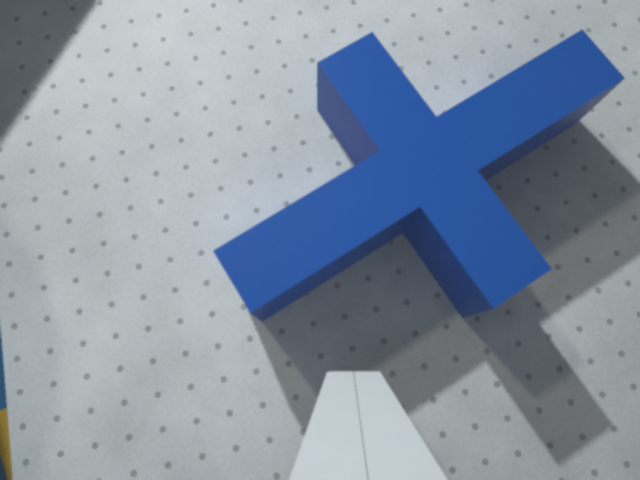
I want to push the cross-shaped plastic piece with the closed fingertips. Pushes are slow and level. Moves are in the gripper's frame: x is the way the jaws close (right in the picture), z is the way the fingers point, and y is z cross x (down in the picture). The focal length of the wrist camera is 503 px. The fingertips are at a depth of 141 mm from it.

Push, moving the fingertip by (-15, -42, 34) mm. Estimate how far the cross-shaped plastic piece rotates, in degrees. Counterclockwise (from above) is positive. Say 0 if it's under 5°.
-24

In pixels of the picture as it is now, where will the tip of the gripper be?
(298, 197)

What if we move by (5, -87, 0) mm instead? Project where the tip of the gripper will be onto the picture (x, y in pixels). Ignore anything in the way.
(386, 47)

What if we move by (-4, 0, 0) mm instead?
(338, 381)

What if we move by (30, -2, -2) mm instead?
(462, 382)

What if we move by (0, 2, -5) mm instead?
(353, 399)

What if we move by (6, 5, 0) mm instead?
(374, 393)

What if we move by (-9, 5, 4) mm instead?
(319, 387)
